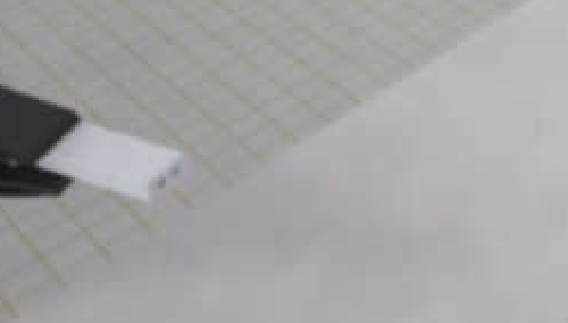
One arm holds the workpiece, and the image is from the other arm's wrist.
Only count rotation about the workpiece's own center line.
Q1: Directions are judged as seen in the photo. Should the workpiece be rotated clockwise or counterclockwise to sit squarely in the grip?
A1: counterclockwise
